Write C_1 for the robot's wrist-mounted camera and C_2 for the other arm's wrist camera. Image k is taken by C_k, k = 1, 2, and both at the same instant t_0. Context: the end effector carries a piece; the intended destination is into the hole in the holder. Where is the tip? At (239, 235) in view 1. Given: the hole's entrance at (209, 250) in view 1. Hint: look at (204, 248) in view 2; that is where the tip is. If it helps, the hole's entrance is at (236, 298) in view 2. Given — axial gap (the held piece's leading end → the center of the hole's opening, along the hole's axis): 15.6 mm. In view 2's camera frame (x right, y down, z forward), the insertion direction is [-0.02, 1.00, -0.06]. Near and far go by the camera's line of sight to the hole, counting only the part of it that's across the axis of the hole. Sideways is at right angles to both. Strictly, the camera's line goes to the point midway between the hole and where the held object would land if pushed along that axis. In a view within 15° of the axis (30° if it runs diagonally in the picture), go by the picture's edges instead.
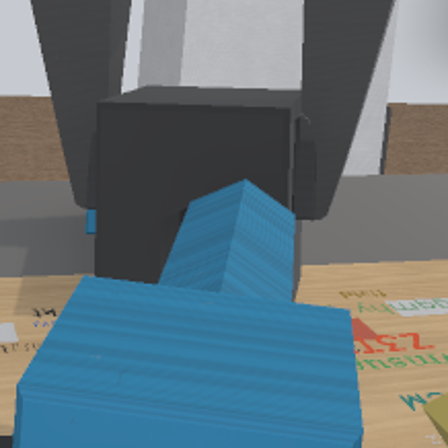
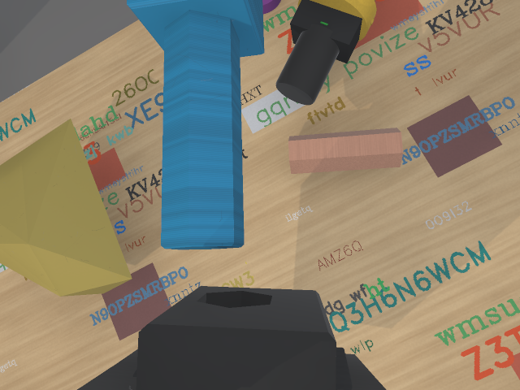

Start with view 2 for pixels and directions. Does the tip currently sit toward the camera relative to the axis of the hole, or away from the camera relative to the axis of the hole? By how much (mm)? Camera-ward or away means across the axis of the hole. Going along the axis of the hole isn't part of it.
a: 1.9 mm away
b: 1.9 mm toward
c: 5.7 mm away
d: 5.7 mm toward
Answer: d
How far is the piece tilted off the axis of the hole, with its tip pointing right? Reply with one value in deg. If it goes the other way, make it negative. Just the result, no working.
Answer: +2
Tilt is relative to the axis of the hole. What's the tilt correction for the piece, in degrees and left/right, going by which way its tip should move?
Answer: 2° left
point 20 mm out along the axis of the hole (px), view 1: (193, 274)
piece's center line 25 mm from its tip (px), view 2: (203, 164)
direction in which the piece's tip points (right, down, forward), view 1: [0.08, -0.16, 0.98]
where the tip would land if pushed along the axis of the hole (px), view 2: (202, 302)
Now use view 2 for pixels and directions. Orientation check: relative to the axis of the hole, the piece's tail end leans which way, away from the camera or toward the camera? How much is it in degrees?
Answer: 7 degrees away
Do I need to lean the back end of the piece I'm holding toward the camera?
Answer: Yes.
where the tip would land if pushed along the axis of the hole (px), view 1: (249, 219)
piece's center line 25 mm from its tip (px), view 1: (230, 283)
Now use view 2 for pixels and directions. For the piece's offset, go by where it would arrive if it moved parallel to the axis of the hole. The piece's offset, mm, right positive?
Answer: -9.9 mm
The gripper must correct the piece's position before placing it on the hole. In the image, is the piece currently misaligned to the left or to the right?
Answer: To the left
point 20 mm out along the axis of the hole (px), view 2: (237, 232)
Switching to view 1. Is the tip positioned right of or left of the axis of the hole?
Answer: right
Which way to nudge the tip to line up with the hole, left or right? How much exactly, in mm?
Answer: 3.8 mm left
